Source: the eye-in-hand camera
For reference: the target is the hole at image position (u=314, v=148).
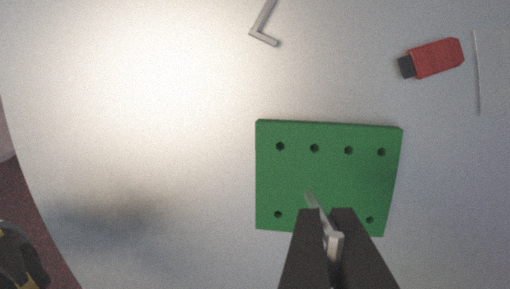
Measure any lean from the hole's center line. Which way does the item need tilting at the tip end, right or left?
Right
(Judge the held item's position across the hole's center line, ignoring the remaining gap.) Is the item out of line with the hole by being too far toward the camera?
No
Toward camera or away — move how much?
9.9 mm toward the camera.
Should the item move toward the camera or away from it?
toward
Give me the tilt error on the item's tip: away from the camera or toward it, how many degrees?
Away from the camera, 7°
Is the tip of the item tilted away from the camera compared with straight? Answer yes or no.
yes
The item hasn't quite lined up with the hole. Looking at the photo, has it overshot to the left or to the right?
It has overshot to the left.
